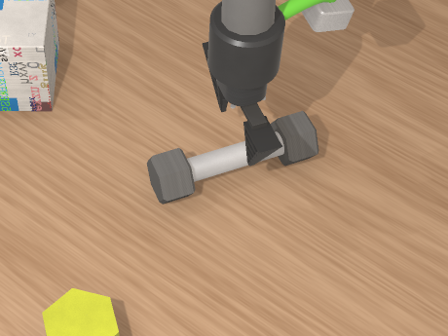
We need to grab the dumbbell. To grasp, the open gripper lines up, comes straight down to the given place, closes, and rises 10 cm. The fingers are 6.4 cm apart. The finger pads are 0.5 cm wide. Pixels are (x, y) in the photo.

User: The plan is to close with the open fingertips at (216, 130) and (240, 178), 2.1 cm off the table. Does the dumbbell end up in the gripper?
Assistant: Yes
